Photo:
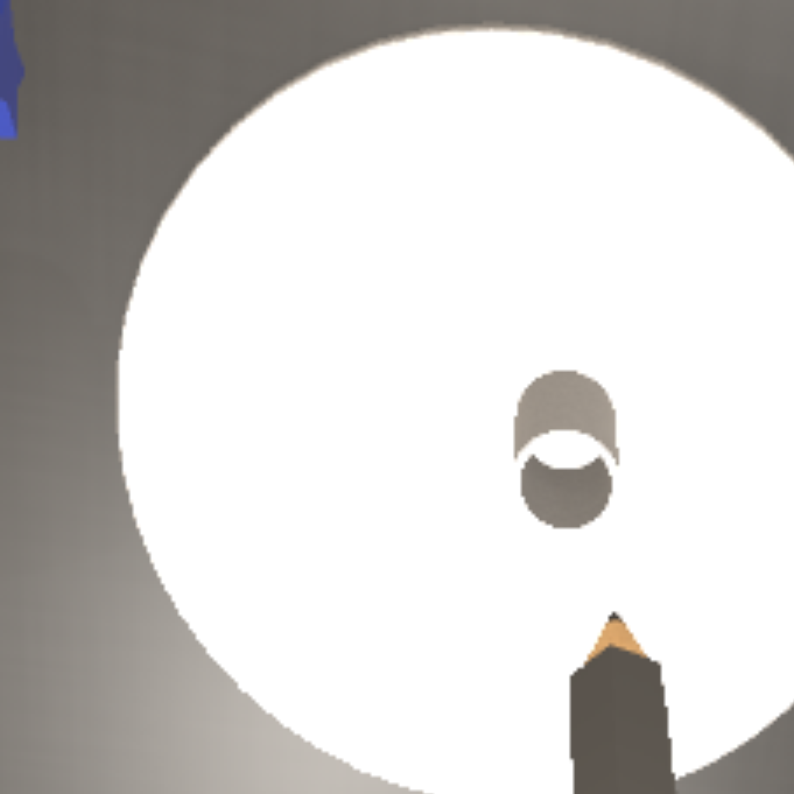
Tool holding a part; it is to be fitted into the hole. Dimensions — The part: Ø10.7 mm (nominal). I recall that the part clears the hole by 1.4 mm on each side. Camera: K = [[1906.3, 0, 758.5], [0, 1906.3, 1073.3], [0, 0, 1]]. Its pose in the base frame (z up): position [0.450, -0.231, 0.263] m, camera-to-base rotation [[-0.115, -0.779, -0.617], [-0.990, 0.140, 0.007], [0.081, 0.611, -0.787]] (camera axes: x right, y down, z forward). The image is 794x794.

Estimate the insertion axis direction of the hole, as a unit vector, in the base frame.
[0.00, 0.00, -1.00]
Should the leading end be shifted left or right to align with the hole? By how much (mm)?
Left, 5.7 mm
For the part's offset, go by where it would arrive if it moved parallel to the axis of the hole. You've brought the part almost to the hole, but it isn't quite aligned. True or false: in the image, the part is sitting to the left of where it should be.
False
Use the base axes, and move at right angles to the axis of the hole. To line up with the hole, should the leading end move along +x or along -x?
-x
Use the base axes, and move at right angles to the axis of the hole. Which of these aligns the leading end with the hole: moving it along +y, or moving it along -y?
+y
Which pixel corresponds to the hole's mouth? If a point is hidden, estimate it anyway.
(566, 485)
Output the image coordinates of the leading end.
(614, 616)
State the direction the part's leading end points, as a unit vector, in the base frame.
[0.00, 0.00, -1.00]
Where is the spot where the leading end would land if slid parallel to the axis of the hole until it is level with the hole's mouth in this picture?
(602, 382)
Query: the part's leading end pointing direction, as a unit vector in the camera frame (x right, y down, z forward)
[-0.08, -0.61, 0.79]
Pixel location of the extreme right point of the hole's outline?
(612, 485)
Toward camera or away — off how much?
15.0 mm toward the camera.
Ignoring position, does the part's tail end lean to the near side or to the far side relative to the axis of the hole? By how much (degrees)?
0°
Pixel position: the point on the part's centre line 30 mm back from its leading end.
(622, 747)
